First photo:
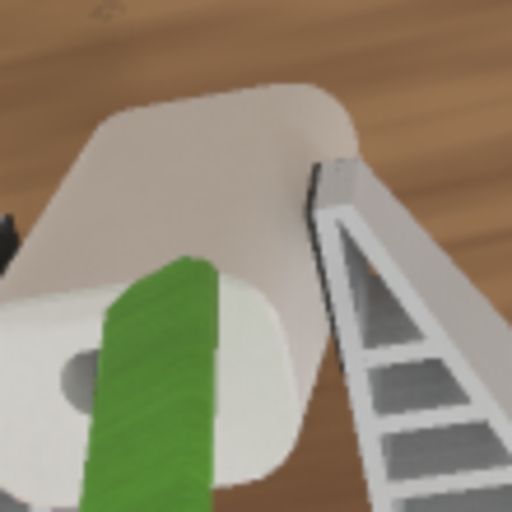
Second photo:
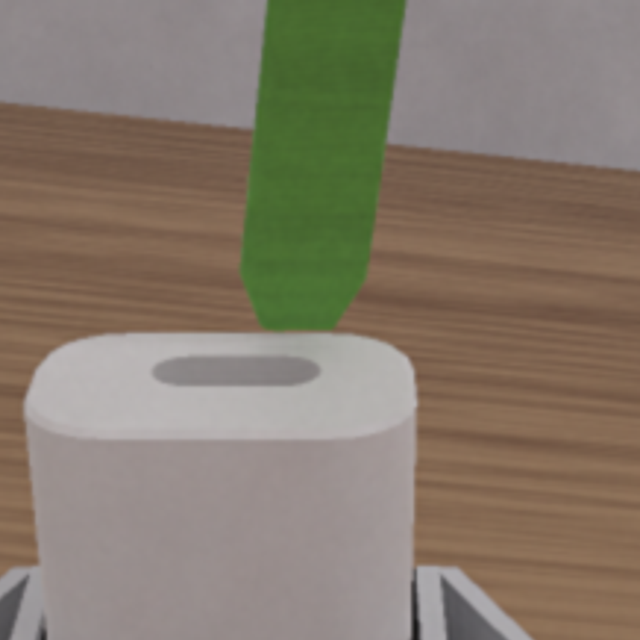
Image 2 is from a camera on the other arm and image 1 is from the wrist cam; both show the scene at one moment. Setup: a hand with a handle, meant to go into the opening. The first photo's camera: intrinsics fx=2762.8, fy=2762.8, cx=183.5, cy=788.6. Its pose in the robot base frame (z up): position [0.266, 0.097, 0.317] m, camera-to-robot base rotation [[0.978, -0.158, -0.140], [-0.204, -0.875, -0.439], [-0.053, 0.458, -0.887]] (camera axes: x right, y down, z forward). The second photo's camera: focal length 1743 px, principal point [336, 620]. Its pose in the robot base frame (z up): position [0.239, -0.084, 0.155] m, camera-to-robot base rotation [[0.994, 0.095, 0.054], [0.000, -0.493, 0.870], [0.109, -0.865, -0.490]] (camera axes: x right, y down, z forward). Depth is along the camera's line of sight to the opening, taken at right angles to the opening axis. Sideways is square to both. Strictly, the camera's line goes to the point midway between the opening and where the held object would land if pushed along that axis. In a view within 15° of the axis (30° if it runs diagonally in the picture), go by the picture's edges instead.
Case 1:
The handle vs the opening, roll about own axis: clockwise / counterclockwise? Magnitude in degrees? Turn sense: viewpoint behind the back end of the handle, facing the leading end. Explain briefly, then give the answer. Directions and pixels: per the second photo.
Across its leading end, its midline runs from [259, 325] to [334, 325]
Matched to the opening, that would run from [258, 320] to [336, 330]
So it's rolled about 18° counterclockwise
=> Counterclockwise, 18°

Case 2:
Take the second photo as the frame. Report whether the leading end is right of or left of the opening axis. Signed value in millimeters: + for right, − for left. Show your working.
Leading end at [297, 325], opening at [236, 370]
Gap along the axis ≈ 0.4 mm
Pushed straight in, it lands at [297, 331]
Its miss has a component of 62.1 px right
Scale that way ≈ 13.91 px/mm
Offset = 62.1 / 13.91 = 4.5 mm
=> 4.5

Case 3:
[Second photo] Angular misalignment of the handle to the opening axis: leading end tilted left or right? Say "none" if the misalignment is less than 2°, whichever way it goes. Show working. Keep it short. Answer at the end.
Leading end at [297, 325]
10 mm back along its center line: [313, 194]
If it were straight, that would be at [295, 191]
The difference has a component of 17.6 px right
At about 14.15 px/mm, that's 17.6 / 14.15 = 1.2 mm
Its back end leans asin(1.2 / 10) = 7° that way, so its leading end points left
=> Left

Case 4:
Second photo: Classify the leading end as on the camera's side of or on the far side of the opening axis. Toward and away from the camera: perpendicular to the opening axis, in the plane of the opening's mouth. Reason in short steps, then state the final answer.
The second photo: leading end at [297, 325], opening at [236, 370]
The first photo: leading end at [163, 280], opening at [133, 377]
Let g be the gap along the axis, d the offset away from the second photo's camera, and s the offset to the right in the second photo
s ≈ 4.5 mm
In the second photo it looks 3.2 mm out along the axis: 0.92 g + 0.38 d - 0.01 s = 3.2
In the first photo it looks -7.7 mm out along the axis: 0.4 g - 0.72 d - 0.57 s = -7.7
Solving: g = 0.5 mm, d = 7.4 mm
=> Far side
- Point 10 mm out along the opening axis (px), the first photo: [110, 425]
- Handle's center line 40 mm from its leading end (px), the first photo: [145, 497]
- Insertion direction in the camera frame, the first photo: [0.16, -0.49, 0.86]
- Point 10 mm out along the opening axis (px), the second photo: [231, 231]
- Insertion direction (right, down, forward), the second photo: [0.00, 0.86, 0.51]
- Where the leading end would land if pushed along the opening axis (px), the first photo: [164, 278]
